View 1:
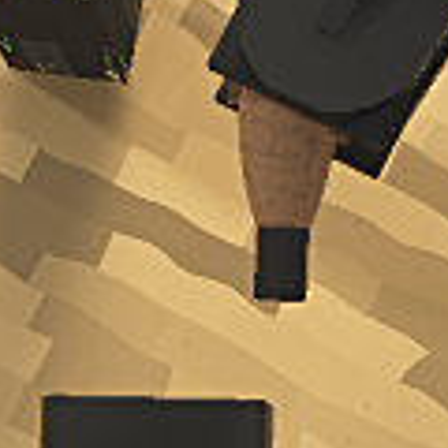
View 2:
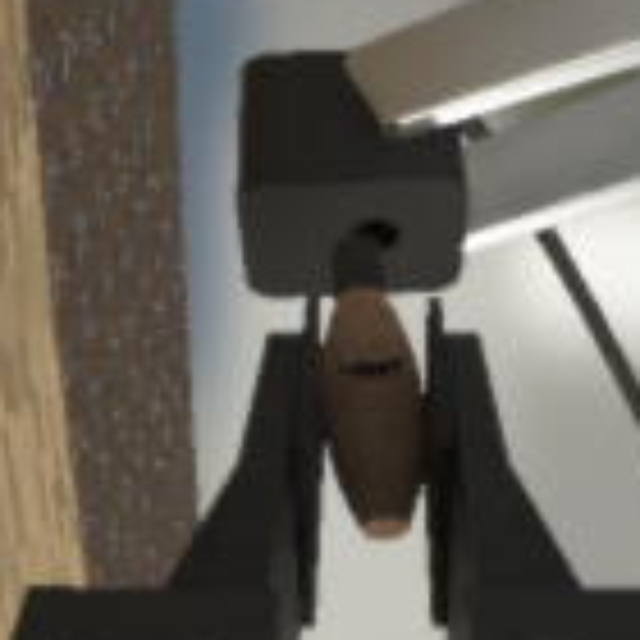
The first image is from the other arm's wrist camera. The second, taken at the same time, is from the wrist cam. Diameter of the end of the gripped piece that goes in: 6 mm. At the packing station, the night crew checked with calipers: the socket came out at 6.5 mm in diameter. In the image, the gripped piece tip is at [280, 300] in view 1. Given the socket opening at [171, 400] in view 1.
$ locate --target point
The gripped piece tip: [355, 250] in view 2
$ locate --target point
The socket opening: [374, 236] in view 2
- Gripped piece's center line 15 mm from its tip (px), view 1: [285, 169]
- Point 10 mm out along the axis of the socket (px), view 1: [174, 310]
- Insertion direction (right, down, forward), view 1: [-0.02, 0.99, -0.12]
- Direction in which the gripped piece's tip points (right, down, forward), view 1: [-0.04, 1.00, -0.08]
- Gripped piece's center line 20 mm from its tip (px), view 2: [370, 388]
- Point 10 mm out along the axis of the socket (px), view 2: [378, 296]
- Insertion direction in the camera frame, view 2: [-0.06, -0.85, 0.53]
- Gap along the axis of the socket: 12 mm
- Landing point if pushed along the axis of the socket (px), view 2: [351, 177]
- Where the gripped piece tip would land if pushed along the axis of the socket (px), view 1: [277, 403]
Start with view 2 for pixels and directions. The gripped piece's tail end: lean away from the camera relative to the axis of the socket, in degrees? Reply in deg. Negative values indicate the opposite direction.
-1.1
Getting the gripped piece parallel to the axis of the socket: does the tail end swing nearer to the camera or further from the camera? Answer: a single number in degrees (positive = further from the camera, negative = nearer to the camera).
1.1
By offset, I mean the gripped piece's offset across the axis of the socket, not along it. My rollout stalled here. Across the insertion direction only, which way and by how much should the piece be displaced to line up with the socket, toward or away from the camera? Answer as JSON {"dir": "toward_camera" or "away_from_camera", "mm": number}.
{"dir": "away_from_camera", "mm": 12}
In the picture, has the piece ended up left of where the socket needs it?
Yes
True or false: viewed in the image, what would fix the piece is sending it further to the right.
True
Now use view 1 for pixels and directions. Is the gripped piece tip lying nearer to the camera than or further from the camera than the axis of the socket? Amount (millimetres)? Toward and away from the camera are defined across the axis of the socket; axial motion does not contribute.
Further, 2 mm
